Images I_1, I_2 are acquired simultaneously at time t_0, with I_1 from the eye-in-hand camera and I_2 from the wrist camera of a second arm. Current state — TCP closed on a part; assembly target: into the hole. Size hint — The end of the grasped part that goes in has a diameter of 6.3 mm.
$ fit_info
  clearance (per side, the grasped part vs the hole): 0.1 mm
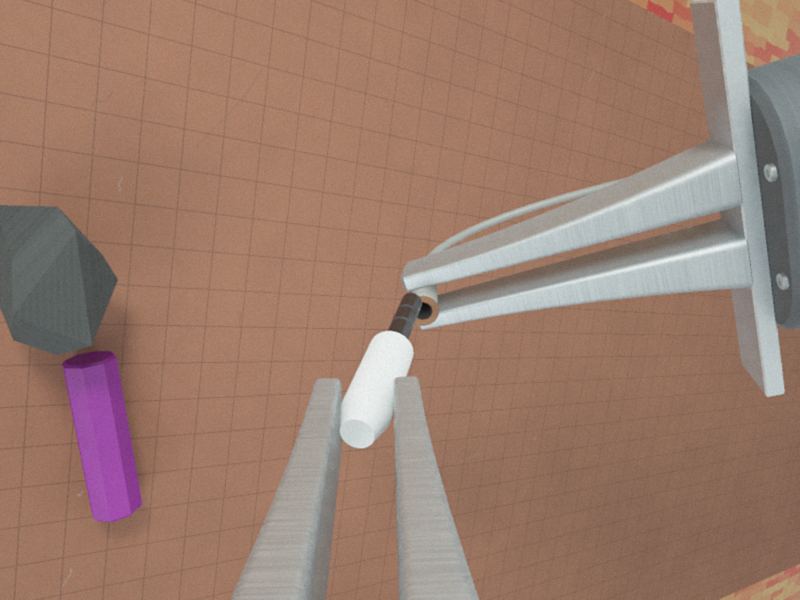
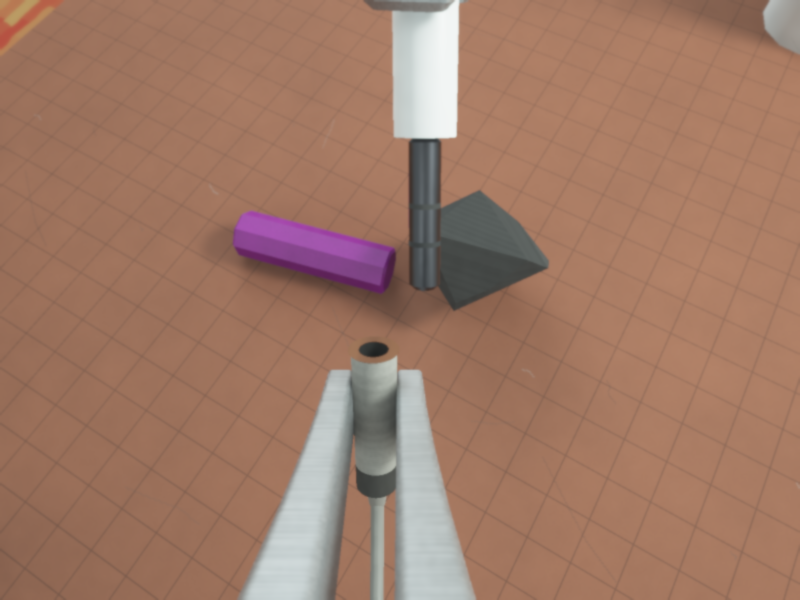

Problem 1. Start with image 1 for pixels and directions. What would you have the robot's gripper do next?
Tilt the part's rear end 9° to the right and 4° toward the viewer, pivoting on its tip. Move the part 0.35 cm to the right and 1.01 cm away from the viewer. Then guide it straight in.
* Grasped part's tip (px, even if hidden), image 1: [412, 300]
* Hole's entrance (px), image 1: [422, 310]
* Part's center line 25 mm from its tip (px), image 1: [395, 341]
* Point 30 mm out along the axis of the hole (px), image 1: [421, 353]
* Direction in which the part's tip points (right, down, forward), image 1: [0.20, -0.45, 0.87]
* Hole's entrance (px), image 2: [373, 349]
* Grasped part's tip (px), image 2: [424, 287]
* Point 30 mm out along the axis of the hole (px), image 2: [370, 217]
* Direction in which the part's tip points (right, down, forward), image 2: [0.01, 0.96, 0.29]
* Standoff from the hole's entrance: 1.49 cm
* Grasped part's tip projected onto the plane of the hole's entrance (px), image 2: [423, 350]
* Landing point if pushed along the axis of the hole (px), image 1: [413, 282]
